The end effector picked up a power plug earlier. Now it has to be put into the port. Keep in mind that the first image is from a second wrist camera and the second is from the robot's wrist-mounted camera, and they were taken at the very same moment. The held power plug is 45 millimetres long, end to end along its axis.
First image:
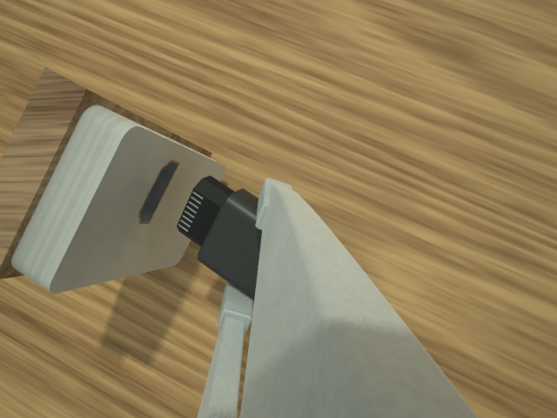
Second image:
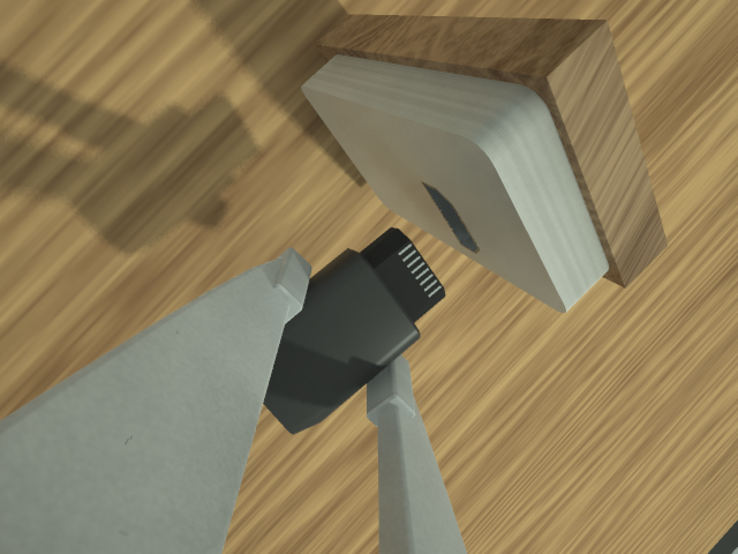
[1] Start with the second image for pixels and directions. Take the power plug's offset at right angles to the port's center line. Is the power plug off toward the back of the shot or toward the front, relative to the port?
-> Toward the back
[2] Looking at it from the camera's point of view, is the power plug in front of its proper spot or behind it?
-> behind
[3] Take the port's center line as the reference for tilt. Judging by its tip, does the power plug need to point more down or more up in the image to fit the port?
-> up
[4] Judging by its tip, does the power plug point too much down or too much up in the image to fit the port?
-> down
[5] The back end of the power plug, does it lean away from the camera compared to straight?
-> No
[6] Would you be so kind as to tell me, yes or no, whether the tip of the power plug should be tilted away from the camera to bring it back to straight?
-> No
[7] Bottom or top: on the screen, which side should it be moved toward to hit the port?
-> top
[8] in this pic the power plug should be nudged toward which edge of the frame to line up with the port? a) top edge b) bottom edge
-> a
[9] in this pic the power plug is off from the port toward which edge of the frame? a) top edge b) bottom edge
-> b
